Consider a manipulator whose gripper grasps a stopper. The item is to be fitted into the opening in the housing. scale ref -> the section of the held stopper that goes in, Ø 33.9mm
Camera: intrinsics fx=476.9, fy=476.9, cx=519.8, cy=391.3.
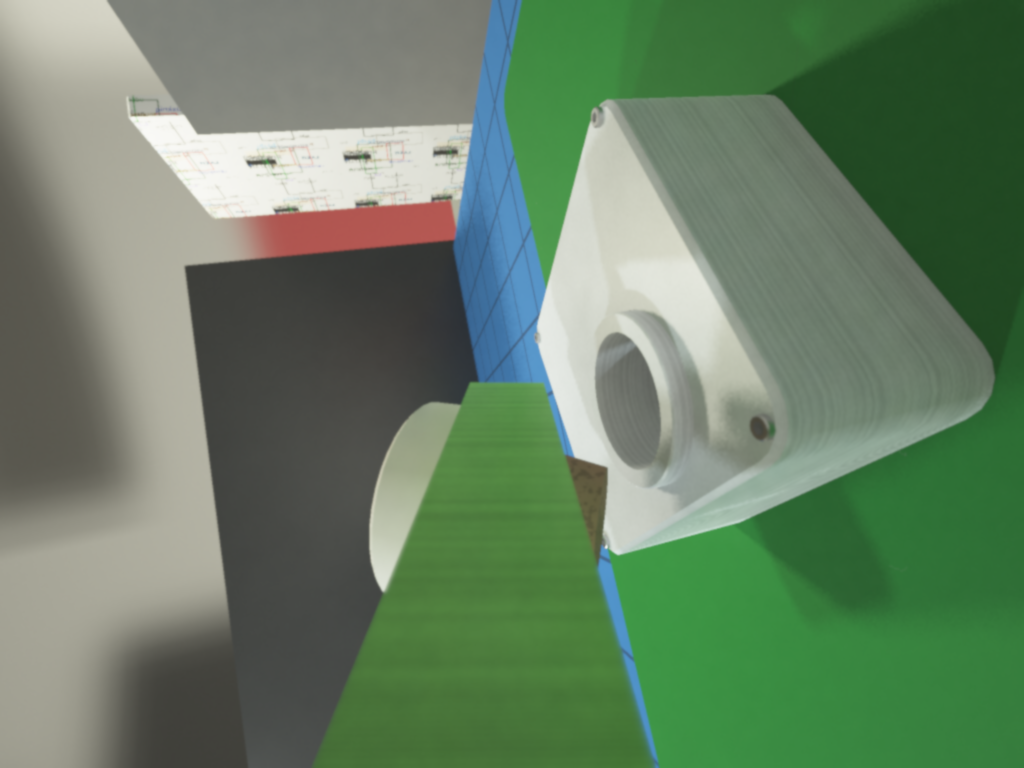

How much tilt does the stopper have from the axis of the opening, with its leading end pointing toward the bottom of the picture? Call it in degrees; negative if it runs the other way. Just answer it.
20
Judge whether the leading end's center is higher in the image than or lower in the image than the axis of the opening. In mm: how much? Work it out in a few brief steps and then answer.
Leading end at x=600, y=527, opening at x=623, y=401
Gap along the axis ≈ 14.4 mm
Pushed straight in, it lands at x=657, y=512
Its miss has a component of 116.2 px toward the bottom of the picture
Scale that way ≈ 4.24 px/mm
Offset = 116.2 / 4.24 = 27.4 mm
Answer: Lower, 27.4 mm
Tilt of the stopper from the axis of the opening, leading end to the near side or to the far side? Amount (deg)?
Near side, 25°
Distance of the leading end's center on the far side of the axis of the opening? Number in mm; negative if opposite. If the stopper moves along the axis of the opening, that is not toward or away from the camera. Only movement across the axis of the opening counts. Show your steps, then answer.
Leading end at x=600, y=527, opening at x=623, y=401
Gap along the axis ≈ 14.4 mm
Pushed straight in, it lands at x=657, y=512
Its miss has a component of 5.3 px to the near side
Scale that way ≈ 1.83 px/mm
Offset = 5.3 / 1.83 = 2.9 mm
Answer: -2.9
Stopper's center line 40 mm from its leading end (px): x=437, y=499
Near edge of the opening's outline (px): x=655, y=385
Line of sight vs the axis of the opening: 65°
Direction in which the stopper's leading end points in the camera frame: [0.96, 0.10, -0.25]
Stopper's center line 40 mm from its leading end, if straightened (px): x=421, y=572
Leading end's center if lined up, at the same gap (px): x=569, y=411
